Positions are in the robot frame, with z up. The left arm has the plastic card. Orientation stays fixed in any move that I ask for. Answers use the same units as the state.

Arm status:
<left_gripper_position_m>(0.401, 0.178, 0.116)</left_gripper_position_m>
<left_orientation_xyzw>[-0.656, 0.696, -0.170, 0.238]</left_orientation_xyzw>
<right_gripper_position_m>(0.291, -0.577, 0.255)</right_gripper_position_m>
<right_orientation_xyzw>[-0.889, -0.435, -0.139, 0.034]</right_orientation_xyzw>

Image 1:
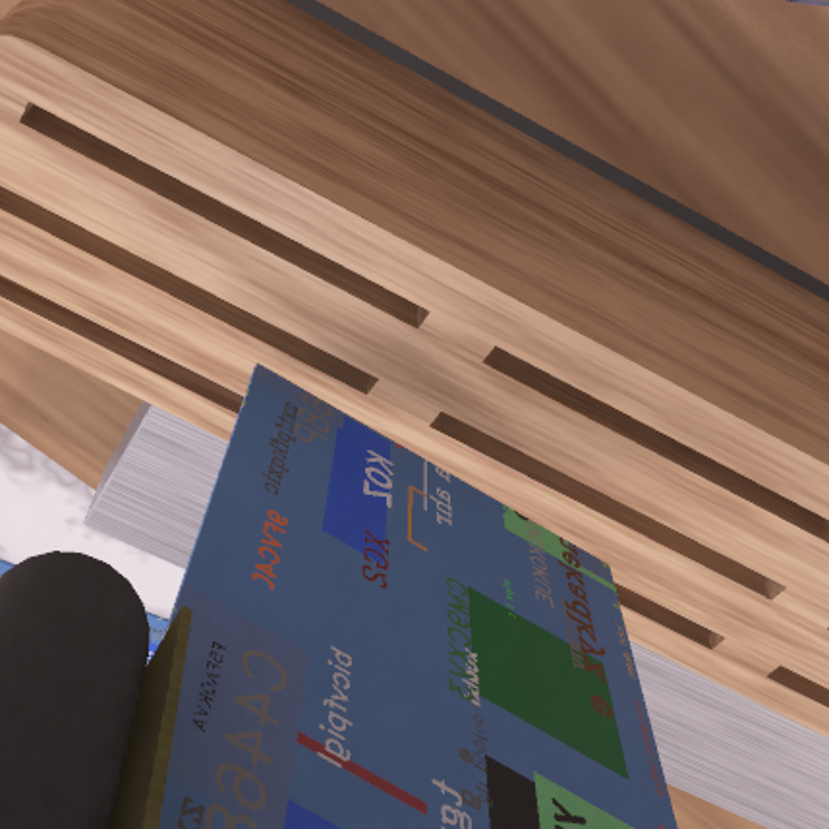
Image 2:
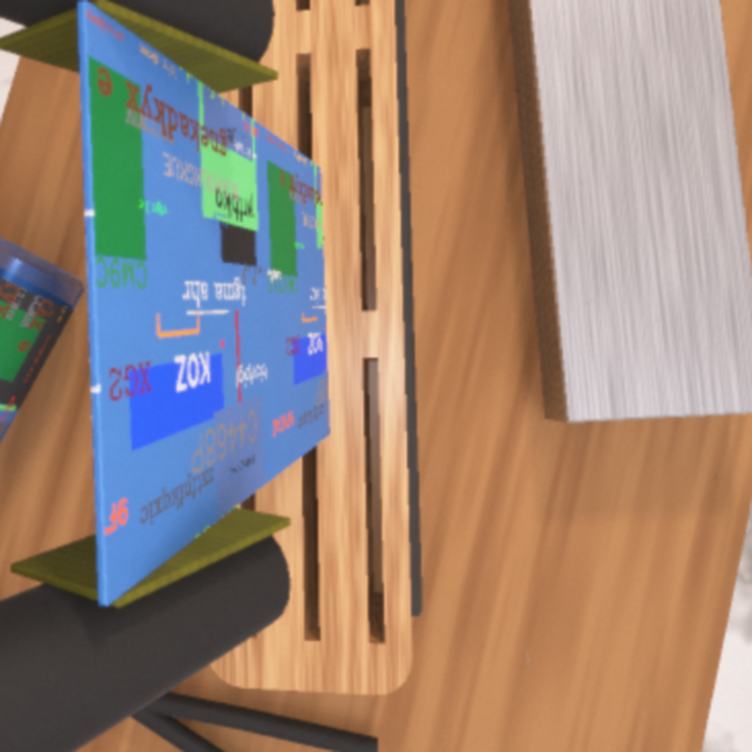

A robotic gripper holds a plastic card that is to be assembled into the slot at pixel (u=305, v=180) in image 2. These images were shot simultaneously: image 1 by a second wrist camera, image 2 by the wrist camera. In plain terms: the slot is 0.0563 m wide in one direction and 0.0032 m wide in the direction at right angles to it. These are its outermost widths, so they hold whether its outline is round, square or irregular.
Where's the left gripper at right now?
(0.401, 0.178, 0.116)
